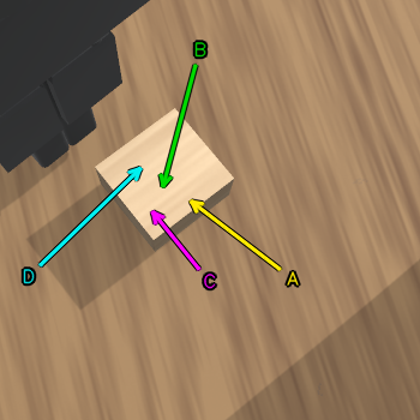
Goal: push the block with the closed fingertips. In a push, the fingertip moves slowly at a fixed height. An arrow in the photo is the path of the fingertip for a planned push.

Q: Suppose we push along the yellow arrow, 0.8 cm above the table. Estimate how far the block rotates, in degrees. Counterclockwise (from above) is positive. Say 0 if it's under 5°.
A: 0
